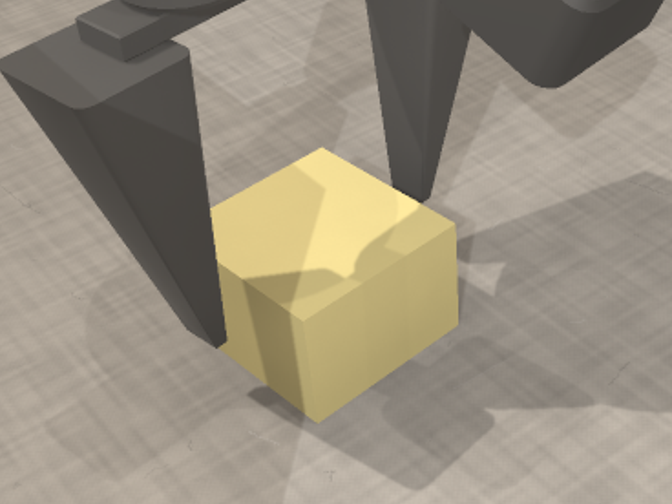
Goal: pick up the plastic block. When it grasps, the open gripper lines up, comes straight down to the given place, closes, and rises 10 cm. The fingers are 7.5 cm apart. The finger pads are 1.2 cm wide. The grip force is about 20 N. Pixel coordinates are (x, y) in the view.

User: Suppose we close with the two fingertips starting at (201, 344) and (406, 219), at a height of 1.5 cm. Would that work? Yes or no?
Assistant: Yes
